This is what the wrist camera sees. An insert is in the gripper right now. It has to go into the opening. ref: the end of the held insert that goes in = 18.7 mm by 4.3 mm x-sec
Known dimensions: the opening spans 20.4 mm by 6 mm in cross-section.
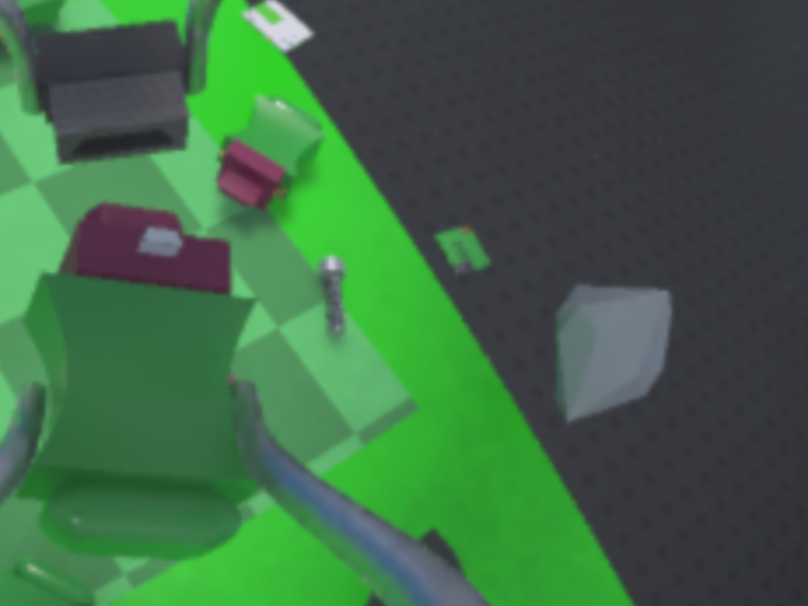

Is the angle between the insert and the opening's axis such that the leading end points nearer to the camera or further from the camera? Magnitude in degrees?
further, 5°
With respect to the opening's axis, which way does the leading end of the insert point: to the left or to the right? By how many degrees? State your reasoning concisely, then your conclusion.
Leading end at (136, 213)
50 mm back along its center line: (139, 482)
If it were straight, that would be at (183, 484)
The difference has a component of 42.4 px to the left
At about 6.36 px/mm, that's 42.4 / 6.36 = 6.7 mm
Its rear end leans asin(6.7 / 50) = 8° that way, so its leading end points to the right
Answer: right, 8°
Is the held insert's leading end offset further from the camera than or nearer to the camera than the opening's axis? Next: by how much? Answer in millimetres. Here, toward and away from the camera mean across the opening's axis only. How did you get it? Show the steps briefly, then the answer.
Leading end at (136, 213), opening at (122, 142)
Gap along the axis ≈ 18.4 mm
Pushed straight in, it lands at (122, 129)
Its miss has a component of 12.8 px nearer to the camera
Scale that way ≈ 2.89 px/mm
Offset = 12.8 / 2.89 = 4.4 mm
Answer: nearer, 4.4 mm
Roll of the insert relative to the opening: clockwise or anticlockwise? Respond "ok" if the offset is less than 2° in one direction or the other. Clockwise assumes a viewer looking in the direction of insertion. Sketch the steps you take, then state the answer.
Across its leading end, its midline runs from (90, 206) to (182, 219)
Matched to the opening, that would run from (89, 213) to (184, 212)
So it's rolled about 16° clockwise
Answer: clockwise
